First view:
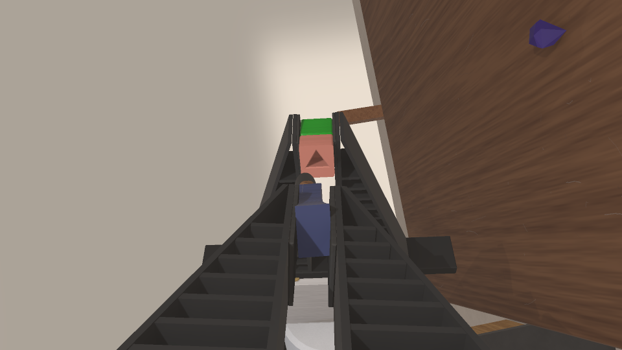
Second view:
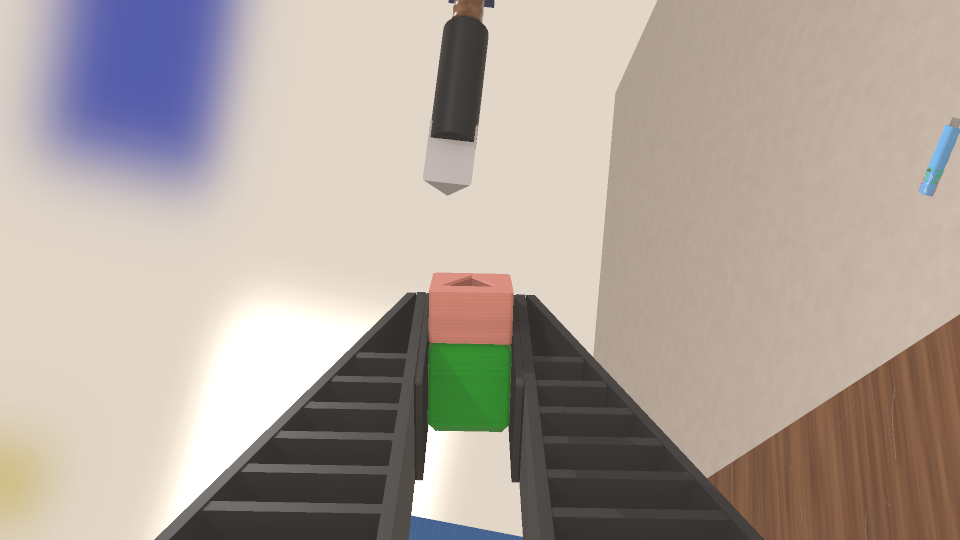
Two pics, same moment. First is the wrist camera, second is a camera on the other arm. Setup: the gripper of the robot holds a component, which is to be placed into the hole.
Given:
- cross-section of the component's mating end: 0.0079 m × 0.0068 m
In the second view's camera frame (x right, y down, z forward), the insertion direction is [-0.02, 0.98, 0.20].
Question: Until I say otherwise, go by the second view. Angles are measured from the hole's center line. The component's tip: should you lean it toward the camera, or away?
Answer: away

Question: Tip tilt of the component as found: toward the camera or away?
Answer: As found, the tip is tilted 25° toward the camera.

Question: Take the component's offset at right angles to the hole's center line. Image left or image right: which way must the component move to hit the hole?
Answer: Image right
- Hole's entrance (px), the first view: [317, 161]
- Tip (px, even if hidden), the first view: [305, 184]
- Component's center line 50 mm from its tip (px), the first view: [310, 214]
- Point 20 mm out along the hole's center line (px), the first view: [316, 190]
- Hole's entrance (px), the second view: [471, 282]
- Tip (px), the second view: [447, 187]
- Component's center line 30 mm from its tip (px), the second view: [467, 23]
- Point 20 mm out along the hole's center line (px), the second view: [474, 162]
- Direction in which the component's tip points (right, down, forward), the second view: [-0.11, 0.97, -0.23]
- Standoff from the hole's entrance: 0.0158 m
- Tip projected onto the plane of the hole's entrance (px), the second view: [445, 281]
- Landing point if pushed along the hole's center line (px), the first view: [306, 161]
